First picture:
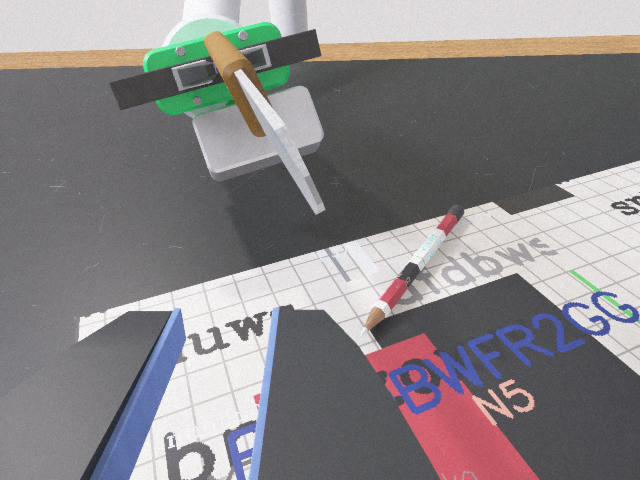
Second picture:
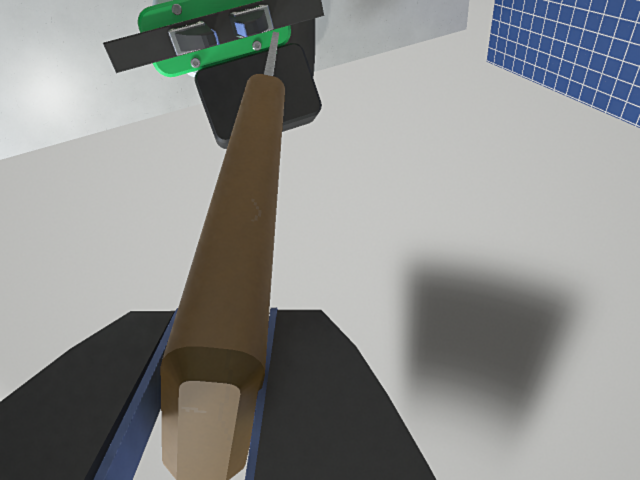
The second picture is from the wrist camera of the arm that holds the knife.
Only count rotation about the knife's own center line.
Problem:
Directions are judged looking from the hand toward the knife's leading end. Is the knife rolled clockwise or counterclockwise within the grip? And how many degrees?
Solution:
12 deg clockwise
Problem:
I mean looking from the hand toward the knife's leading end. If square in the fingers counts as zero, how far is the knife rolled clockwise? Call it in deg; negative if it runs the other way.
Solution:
12
